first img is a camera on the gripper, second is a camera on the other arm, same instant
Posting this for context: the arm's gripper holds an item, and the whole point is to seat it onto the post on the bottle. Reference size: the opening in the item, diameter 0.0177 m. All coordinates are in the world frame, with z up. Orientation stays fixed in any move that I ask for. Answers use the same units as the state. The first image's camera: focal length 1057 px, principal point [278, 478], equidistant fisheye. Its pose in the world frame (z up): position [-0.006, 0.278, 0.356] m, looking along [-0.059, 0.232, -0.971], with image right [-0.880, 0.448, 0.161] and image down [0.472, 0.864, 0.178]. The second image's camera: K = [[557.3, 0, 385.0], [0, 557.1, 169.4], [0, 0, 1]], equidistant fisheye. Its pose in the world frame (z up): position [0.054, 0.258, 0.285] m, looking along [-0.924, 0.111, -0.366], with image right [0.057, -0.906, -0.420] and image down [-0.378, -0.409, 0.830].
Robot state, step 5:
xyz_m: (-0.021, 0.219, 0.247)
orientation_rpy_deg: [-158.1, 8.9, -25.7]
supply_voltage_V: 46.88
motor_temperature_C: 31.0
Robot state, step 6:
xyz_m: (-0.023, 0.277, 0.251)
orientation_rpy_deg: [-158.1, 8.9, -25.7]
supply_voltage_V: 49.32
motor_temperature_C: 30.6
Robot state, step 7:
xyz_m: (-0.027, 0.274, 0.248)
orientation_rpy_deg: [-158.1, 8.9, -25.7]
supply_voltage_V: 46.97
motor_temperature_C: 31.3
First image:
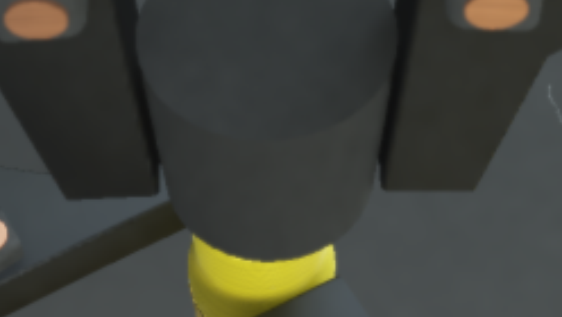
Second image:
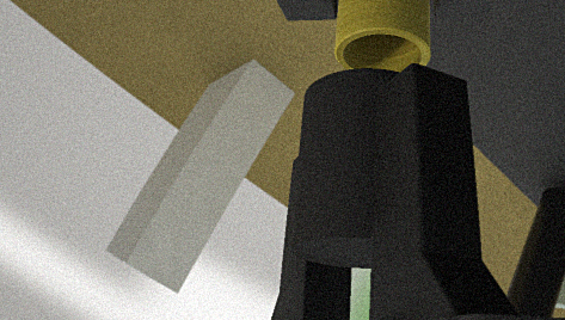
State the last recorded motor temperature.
31.3 C
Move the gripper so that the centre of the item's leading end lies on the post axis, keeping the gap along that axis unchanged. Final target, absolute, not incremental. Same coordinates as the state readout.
(-0.026, 0.273, 0.247)
